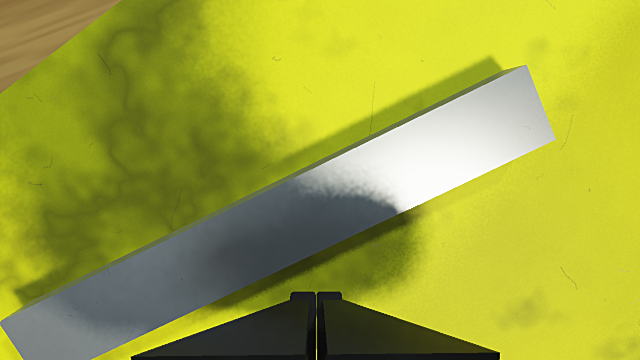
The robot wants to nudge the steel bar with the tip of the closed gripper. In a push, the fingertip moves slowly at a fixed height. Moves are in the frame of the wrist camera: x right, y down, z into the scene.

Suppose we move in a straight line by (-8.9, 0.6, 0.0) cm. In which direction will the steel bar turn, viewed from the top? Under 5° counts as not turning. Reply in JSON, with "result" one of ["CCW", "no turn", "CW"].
{"result": "CW"}

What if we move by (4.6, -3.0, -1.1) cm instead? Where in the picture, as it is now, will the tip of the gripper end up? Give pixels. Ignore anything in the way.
(470, 225)

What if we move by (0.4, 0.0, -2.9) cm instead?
(331, 356)

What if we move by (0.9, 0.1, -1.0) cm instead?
(345, 329)
